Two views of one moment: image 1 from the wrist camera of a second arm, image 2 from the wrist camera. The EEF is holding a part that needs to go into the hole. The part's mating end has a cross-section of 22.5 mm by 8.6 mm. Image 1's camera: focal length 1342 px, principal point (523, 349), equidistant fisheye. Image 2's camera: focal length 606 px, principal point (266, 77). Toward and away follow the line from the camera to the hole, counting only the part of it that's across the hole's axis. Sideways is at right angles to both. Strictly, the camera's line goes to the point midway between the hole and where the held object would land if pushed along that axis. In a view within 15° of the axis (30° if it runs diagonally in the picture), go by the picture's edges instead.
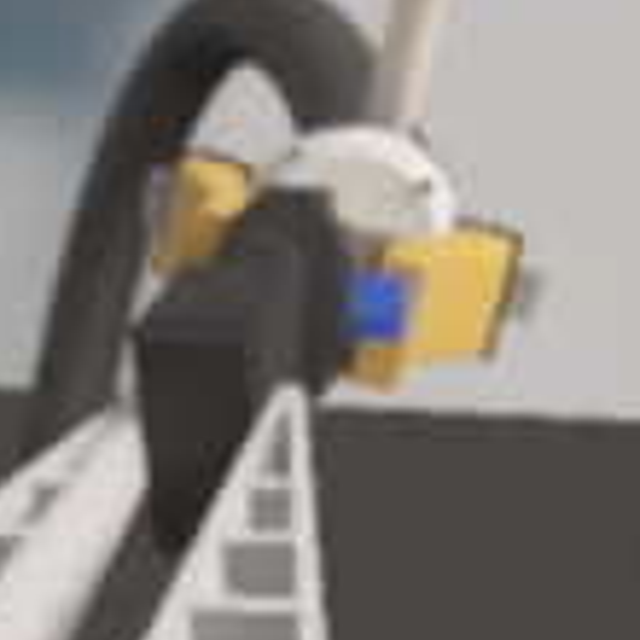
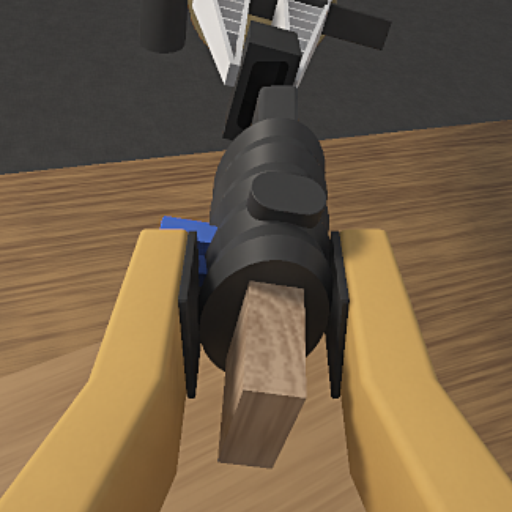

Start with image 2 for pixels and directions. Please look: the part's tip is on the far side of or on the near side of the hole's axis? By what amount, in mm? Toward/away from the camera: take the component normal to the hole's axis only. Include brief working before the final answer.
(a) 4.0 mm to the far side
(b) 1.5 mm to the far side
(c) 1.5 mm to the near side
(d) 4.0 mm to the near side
Image 2: tip at (270, 117), hole at (261, 98)
Image 1: tip at (254, 308), hole at (244, 365)
Let g be the gap along the axis, d the offset away from image 2's camera, and s the offset to the right in image 2
s ≈ 2.4 mm
In image 2 it looks 4.7 mm out along the axis: 0.35 g + 0.94 d - 0.02 s = 4.7
In image 1 it looks 8.0 mm out along the axis: 0.41 g - 0.88 d - 0.22 s = 8.0
Solving: g = 17.6 mm, d = -1.5 mm
=> c

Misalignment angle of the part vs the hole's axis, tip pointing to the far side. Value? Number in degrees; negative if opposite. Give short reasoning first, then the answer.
If it were straight, the part would be seen about 22° from end-on
It's seen about 40° from end-on
Its rear end leans 40 - 22 = 18° to the far side, so its tip points to the near side
=> -18

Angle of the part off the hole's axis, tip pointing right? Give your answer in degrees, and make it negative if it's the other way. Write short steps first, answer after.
Tip at (270, 117)
50 mm back along its center line: (263, 299)
If it were straight, that would be at (274, 232)
The difference has a component of 10.8 px left
At about 5.85 px/mm, that's 10.8 / 5.85 = 1.8 mm
Its rear end leans asin(1.8 / 50) = 2° that way, so its tip points right
=> 2

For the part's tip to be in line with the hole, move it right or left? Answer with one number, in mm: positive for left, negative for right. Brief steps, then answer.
Tip at (270, 117), hole at (261, 98)
Gap along the axis ≈ 17.6 mm
Pushed straight in, it lands at (270, 93)
Its miss has a component of 8.8 px right
Scale that way ≈ 3.69 px/mm
Offset = 8.8 / 3.69 = 2.4 mm
=> 2.4

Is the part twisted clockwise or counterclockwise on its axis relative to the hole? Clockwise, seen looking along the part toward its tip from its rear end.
counterclockwise

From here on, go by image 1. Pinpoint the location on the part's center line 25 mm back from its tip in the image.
(277, 304)

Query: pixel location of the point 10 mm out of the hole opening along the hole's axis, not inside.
(258, 339)

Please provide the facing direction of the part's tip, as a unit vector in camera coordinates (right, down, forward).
[0.05, 0.05, -1.00]

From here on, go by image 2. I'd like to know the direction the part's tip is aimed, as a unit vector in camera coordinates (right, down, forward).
[0.03, -0.59, 0.81]

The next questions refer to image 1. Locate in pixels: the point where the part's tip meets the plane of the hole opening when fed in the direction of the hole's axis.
(229, 351)
